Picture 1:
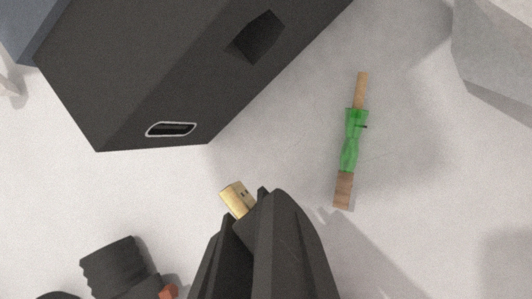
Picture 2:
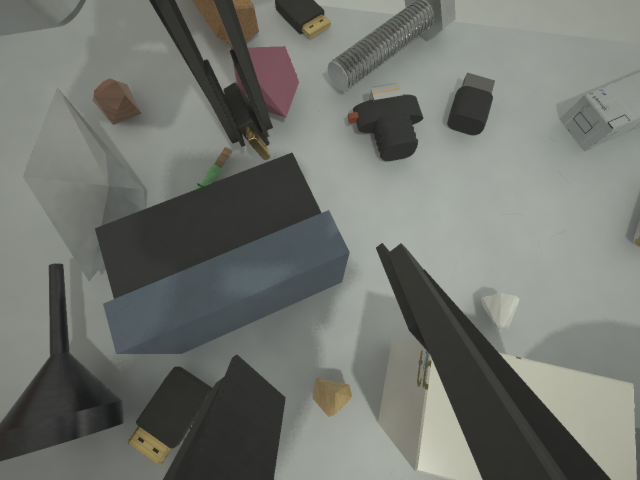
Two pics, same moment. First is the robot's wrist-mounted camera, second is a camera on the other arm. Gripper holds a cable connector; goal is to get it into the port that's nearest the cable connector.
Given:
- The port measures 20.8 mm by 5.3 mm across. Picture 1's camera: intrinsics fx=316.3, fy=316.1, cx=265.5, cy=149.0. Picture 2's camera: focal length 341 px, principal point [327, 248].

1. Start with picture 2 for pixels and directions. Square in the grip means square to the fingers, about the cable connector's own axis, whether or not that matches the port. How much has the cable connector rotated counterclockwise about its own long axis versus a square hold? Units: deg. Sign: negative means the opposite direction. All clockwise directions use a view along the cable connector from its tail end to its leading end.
-11

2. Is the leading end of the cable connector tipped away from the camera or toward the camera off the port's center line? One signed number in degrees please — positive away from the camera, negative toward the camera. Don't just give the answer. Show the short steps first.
Leading end at [260, 149]
30 mm back along its center line: [243, 110]
If it were straight, that would be at [240, 107]
The difference has a component of 3.9 px away from the camera
At about 1.28 px/mm, that's 3.9 / 1.28 = 3.0 mm
Its tail end leans asin(3.0 / 30) = 6° that way, so its leading end points toward the camera
Answer: -6

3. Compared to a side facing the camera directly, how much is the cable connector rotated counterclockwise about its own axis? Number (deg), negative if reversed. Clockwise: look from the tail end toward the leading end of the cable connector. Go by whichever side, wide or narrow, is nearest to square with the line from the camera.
-13

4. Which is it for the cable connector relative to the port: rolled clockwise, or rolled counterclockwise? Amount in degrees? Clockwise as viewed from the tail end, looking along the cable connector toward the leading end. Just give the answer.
16° clockwise

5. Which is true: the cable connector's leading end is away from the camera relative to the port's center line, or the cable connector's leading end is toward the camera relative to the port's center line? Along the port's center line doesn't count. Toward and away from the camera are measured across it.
away

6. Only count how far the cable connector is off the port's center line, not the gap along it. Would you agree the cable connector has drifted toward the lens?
No
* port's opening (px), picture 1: [173, 129]
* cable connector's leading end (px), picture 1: [229, 186]
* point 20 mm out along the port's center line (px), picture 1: [211, 180]
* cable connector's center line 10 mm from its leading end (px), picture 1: [250, 212]
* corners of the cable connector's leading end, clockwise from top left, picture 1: [216, 194], [229, 184], [240, 179], [229, 188]
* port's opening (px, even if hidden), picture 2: [278, 182]
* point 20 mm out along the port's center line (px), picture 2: [264, 151]
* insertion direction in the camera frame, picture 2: [0.41, 0.87, -0.26]
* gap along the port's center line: 24.5 mm
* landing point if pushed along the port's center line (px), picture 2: [277, 187]
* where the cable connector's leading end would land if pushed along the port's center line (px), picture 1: [183, 126]
